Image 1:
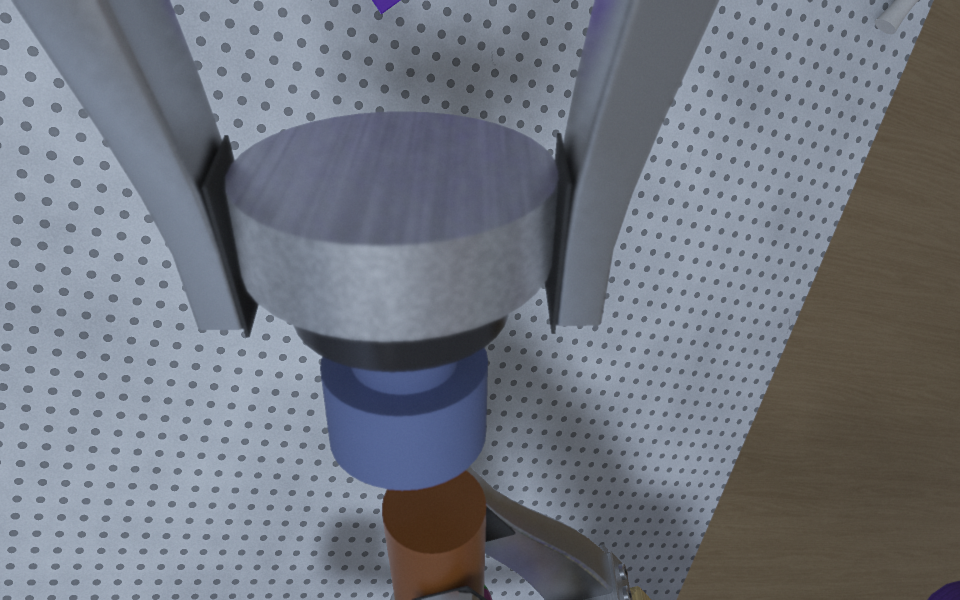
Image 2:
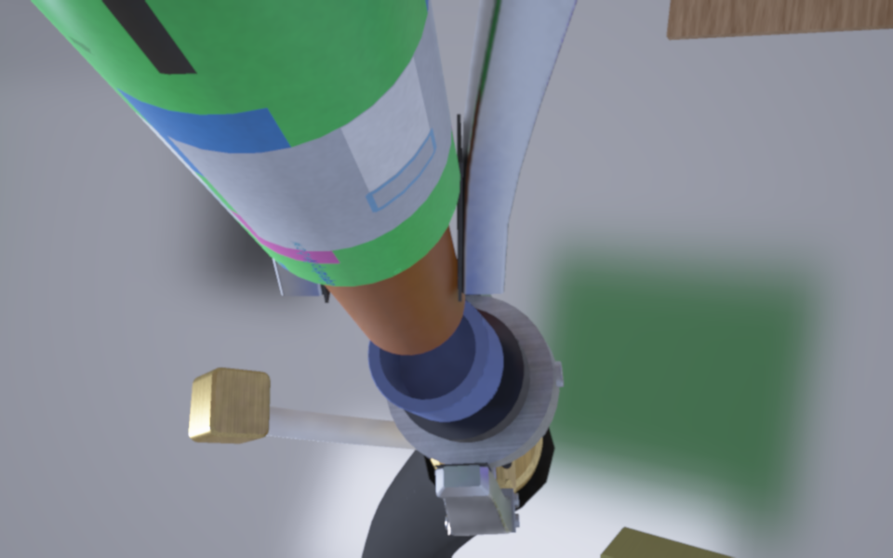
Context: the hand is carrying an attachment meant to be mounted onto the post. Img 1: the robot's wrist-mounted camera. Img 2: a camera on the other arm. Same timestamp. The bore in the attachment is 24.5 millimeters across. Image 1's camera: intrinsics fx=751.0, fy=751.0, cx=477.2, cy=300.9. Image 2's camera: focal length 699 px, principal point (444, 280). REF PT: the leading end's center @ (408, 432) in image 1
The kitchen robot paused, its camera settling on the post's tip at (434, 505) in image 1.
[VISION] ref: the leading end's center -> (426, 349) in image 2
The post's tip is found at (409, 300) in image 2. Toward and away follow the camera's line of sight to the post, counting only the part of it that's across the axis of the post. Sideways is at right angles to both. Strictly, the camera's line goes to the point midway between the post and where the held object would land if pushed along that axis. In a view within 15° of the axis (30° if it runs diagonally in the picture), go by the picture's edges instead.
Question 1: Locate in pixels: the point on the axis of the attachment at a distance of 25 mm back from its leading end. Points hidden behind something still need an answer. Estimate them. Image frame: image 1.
(403, 329)
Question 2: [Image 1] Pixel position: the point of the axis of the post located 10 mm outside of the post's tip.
(432, 479)
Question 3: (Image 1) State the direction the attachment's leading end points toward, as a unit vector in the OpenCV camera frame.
[-0.01, 0.84, 0.55]
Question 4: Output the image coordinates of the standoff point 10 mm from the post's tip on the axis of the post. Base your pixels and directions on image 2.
(416, 314)
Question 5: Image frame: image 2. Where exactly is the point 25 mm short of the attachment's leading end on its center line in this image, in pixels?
(452, 367)
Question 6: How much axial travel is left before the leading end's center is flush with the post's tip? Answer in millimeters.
26.4 mm
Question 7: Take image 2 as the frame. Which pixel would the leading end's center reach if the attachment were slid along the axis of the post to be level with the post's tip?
(411, 320)
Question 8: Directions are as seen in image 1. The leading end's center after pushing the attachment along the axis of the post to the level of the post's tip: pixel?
(415, 504)
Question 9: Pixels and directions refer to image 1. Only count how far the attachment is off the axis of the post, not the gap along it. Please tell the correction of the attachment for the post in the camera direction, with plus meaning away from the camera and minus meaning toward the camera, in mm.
-0.7 mm
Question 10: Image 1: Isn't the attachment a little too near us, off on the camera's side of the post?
No
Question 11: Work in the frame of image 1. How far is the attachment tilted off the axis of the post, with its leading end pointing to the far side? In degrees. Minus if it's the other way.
-9.7
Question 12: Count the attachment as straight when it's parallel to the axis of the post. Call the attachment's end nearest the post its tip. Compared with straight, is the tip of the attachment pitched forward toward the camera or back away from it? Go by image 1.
The tip is pitched forward toward the camera.
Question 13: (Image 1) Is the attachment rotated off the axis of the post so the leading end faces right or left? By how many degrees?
1.6° left
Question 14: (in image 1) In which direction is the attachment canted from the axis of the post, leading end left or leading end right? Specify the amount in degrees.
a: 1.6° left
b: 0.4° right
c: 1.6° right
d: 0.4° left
a
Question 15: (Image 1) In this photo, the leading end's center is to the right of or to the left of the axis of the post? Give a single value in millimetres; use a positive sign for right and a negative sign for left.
-4.2
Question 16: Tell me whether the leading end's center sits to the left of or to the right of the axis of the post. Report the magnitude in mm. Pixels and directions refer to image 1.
4.2 mm left
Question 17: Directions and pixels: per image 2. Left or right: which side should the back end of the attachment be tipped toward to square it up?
Left
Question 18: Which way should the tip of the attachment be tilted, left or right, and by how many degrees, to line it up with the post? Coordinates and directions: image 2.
Right, 9.1 degrees
